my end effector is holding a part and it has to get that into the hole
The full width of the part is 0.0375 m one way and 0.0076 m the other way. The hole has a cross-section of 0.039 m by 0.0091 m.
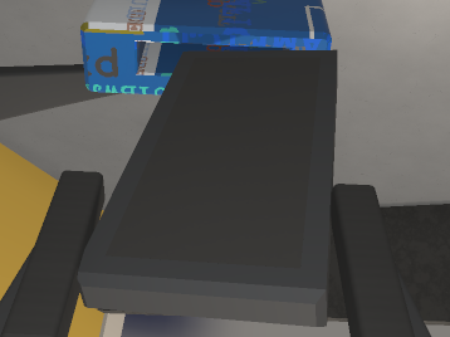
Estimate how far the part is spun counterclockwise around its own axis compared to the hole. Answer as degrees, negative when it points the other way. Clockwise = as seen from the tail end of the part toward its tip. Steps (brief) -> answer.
Across its tip, its midline runs from (192, 62) to (331, 61)
Matched to the hole, that would run from (191, 53) to (331, 70)
So it's rolled about 8° counterclockwise
Answer: 8
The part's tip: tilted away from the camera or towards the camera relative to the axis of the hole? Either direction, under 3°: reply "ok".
ok
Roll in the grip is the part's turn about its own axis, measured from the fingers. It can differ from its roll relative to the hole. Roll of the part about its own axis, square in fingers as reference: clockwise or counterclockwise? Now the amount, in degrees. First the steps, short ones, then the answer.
Across its tip, its midline runs from (192, 62) to (331, 61)
Square in the fingers, that would run from (191, 53) to (331, 70)
So it's rolled about 8° counterclockwise
Answer: 8° counterclockwise
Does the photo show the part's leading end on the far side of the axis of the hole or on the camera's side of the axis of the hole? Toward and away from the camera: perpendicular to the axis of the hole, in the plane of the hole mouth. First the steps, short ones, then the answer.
Tip at (260, 61), hole at (212, 61)
Gap along the axis ≈ 5.6 mm
Pushed straight in, it lands at (259, 50)
Its miss has a component of 11.2 px towards the camera
Scale that way ≈ 3.43 px/mm
Offset = 11.2 / 3.43 = 3.3 mm
Answer: camera's side
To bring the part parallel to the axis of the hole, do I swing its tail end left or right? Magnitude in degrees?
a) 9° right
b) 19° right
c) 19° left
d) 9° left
a
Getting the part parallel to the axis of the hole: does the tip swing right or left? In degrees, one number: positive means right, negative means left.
-9
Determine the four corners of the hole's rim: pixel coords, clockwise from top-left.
(136, 42), (289, 49), (286, 79), (137, 73)
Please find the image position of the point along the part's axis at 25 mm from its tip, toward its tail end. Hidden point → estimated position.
(245, 116)
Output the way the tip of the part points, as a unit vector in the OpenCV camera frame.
[0.19, -0.52, 0.83]
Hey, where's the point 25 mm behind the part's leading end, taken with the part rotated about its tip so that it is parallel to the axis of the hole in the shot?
(263, 119)
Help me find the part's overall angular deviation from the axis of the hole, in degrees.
9
